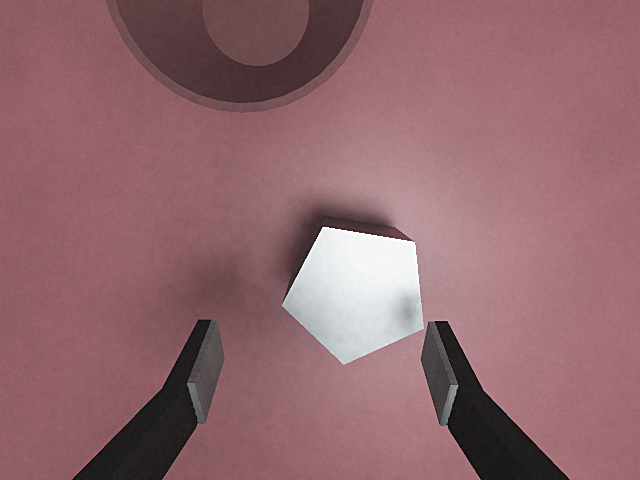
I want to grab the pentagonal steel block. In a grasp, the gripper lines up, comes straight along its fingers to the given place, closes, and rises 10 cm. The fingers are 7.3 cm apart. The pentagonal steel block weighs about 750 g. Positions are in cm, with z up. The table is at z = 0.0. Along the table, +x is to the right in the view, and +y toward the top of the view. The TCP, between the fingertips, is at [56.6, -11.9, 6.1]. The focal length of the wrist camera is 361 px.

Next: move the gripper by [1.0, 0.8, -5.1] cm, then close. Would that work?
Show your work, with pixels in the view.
Open fingertips: [269, 278] and [416, 279]
Their height above the table: 1.0 cm
Way in: clear.
The fingers overlap it by 3.6 cm from their tips.
Width at the pads: 5.9 cm
Once gripped, the pads press on it head-on.
Weight: about 750 g
Center of mass: [353, 280]
The pads can hold that.
Answer: Yes.

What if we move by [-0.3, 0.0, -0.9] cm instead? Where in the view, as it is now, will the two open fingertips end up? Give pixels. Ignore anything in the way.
[221, 329] and [410, 330]

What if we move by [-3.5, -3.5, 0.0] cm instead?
[133, 424] and [325, 426]
